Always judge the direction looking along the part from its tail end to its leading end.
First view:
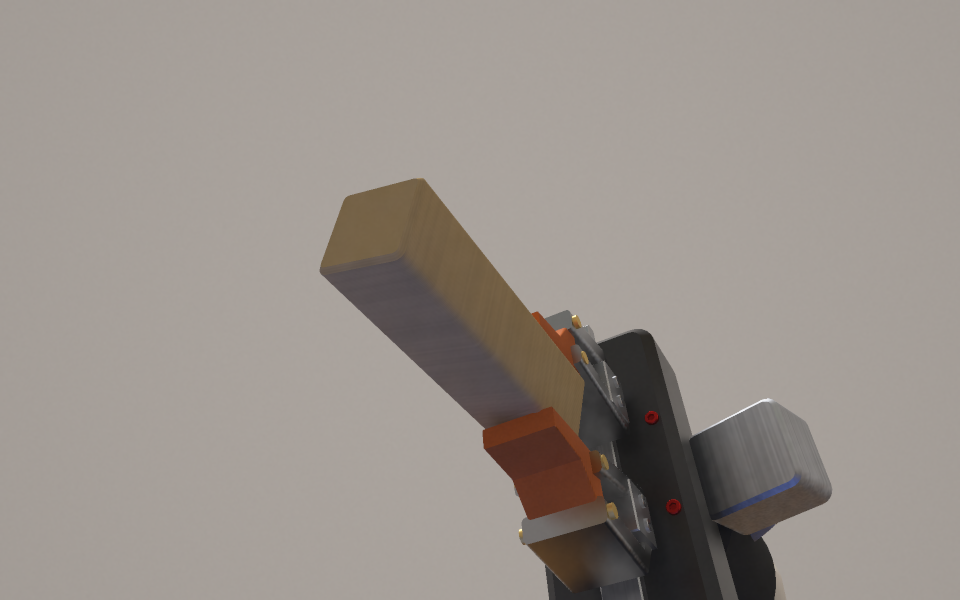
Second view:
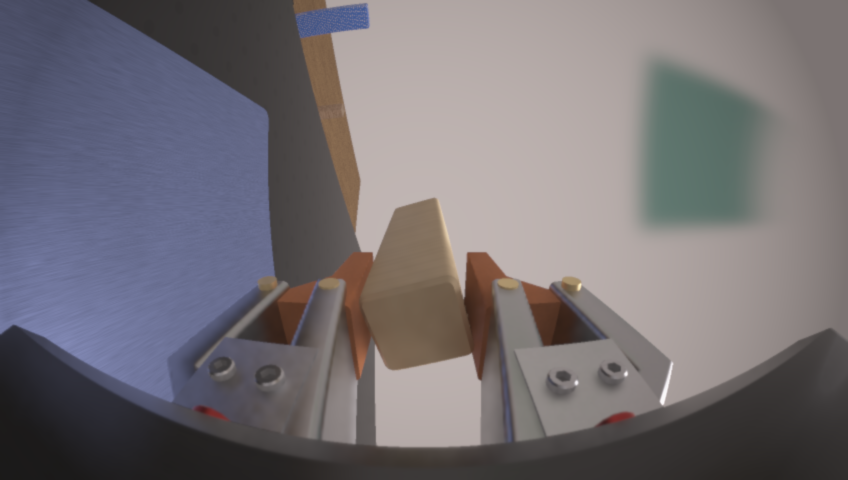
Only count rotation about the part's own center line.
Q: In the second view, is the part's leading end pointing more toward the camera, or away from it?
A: away

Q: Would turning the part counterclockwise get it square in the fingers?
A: no

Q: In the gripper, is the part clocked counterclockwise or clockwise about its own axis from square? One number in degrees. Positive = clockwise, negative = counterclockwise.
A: -15.8
